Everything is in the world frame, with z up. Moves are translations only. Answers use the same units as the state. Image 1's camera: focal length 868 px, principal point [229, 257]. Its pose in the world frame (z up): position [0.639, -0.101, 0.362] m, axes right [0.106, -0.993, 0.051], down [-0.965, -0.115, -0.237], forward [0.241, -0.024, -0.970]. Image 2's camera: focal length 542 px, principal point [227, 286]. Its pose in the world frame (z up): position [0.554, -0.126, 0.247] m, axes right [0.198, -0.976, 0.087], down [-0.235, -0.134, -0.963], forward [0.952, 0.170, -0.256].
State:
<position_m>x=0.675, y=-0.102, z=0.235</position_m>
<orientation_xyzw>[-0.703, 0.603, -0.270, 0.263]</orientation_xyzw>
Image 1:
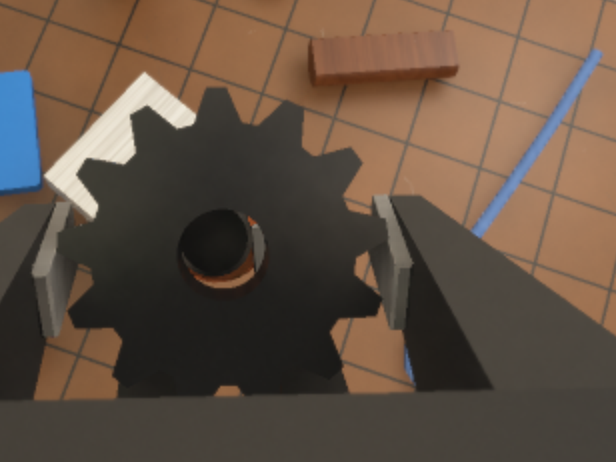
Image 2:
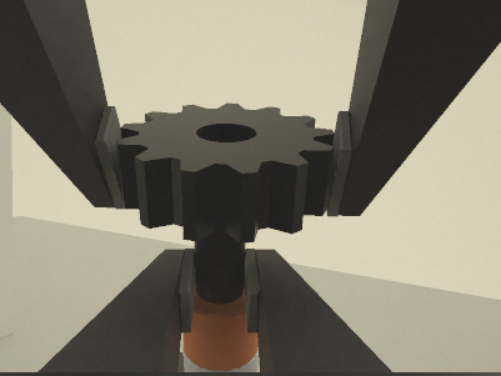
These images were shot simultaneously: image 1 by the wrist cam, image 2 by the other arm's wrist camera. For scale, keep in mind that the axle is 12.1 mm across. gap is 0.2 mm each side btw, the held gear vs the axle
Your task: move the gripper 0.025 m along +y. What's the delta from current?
x=0.000, y=0.025, z=0.000
